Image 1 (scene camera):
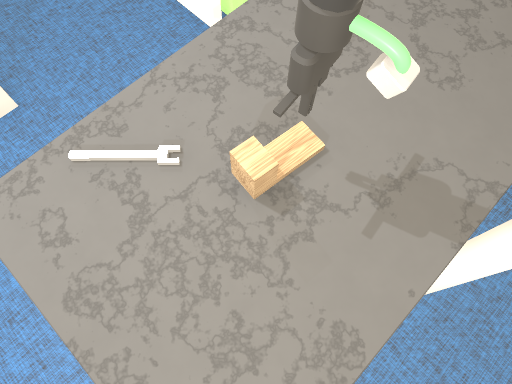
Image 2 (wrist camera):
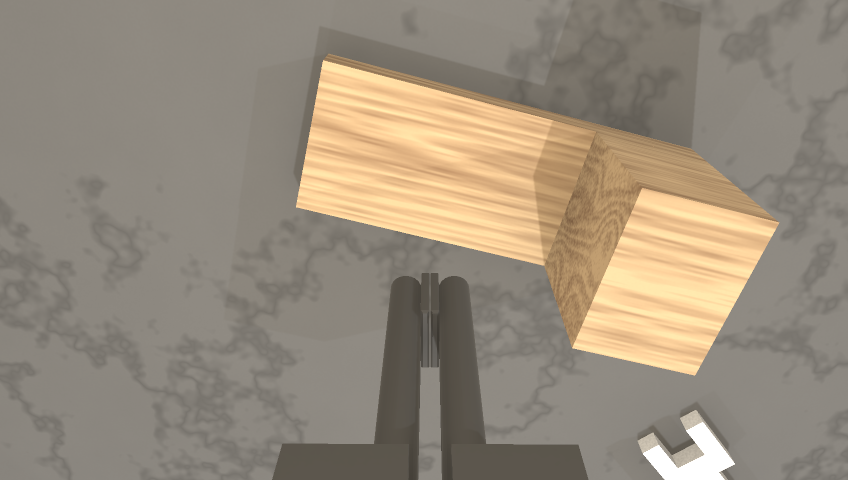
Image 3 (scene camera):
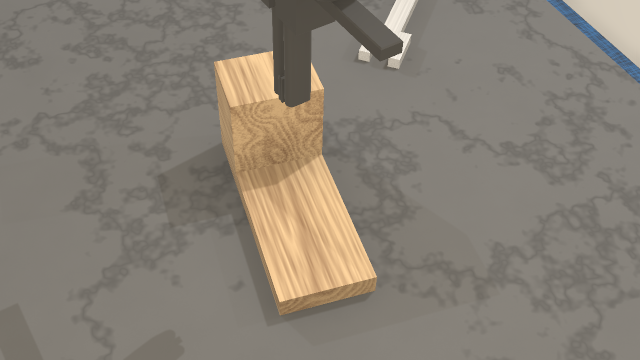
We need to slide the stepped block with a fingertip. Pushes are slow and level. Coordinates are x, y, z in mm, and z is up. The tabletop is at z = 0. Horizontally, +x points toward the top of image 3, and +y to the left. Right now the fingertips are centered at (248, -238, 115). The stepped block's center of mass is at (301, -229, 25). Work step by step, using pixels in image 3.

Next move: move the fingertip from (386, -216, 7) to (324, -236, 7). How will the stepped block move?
Center of mass: (279, 151)
Path: (265, 79) to (292, 144)
Looking along the push, its line passes 14 mm left of the center of mass.
Pushing on the left turns it clockwise.
Answer: It slides, and turns clockwise by about 10° (seen from above).
